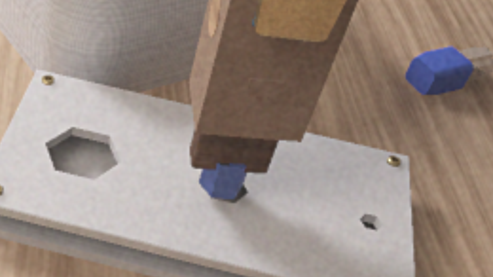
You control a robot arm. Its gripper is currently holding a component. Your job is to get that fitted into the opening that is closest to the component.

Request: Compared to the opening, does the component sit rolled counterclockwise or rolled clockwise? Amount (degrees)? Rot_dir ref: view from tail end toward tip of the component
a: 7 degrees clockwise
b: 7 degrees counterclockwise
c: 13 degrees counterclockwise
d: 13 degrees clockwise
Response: c
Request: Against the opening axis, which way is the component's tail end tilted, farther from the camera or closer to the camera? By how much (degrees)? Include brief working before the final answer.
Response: If it were straight, the component would be seen about 48° from end-on
It's seen about 48° from end-on
Its tail end leans 48 - 48 = 0°
=> 0 degrees
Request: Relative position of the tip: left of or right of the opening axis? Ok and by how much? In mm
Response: left, 1.6 mm
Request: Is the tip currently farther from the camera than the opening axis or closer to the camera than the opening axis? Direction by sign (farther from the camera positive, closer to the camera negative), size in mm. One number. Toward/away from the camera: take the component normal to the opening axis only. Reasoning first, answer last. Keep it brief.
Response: Tip at (220, 185), opening at (225, 186)
Gap along the axis ≈ 3.6 mm
Pushed straight in, it lands at (217, 193)
Its miss has a component of 9.0 px closer to the camera
Scale that way ≈ 2.21 px/mm
Offset = 9.0 / 2.21 = 4.1 mm
=> -4.1
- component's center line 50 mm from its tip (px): (264, 44)
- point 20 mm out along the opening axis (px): (241, 137)
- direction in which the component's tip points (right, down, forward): [-0.11, 0.65, 0.75]
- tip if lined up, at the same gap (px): (227, 178)
